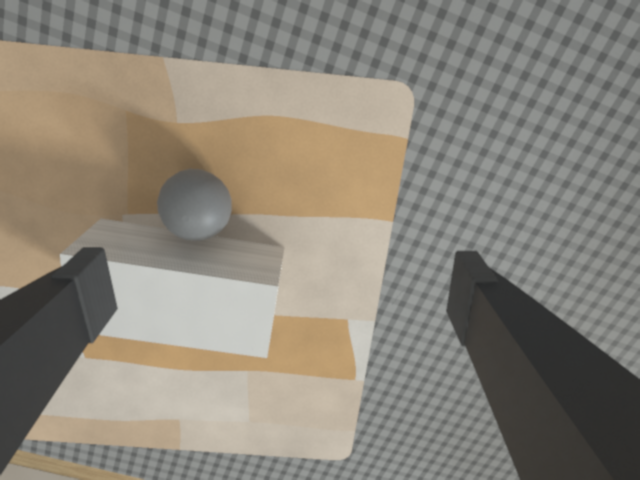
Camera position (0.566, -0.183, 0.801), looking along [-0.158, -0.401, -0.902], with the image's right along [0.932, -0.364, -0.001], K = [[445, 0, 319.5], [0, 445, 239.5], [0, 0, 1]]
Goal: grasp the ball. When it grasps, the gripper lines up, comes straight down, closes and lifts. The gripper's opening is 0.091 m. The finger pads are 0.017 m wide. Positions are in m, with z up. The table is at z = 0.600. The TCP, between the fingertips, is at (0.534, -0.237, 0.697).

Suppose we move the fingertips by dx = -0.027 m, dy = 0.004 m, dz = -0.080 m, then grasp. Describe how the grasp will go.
It's held firmly, and lifts cleanly.

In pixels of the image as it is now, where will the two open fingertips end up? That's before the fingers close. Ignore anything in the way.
(132, 198) and (340, 200)

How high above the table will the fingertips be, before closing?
0.018 m

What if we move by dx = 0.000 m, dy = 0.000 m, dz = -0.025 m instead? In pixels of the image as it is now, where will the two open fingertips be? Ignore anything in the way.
(144, 239) and (429, 242)

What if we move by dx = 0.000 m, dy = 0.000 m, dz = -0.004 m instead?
(118, 271) and (445, 274)

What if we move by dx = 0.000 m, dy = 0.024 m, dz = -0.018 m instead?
(91, 178) and (412, 180)

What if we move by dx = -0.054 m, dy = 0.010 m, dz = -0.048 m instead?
(28, 238) and (269, 240)

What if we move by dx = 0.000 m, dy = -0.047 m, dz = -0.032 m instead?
(217, 337) and (458, 339)

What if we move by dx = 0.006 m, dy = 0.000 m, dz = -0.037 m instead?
(173, 218) and (439, 220)
